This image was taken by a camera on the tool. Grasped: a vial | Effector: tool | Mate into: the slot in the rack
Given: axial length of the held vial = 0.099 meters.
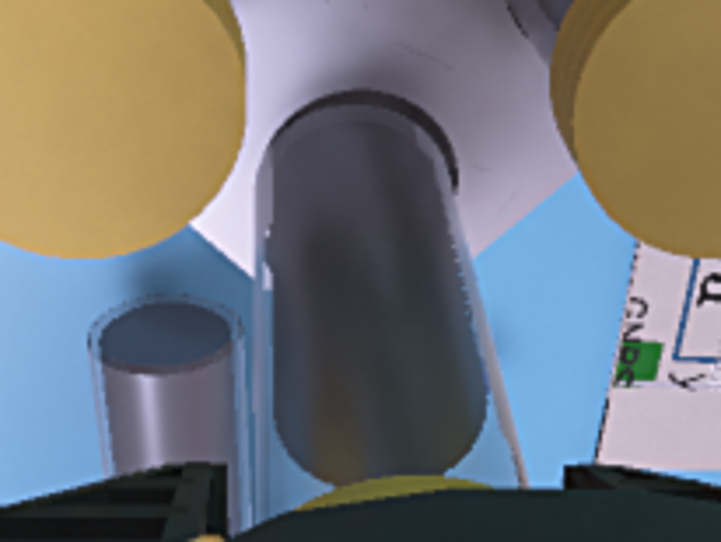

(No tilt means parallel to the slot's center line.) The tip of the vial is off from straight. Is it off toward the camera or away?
toward

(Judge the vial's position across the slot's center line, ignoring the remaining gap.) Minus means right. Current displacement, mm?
1.3 mm
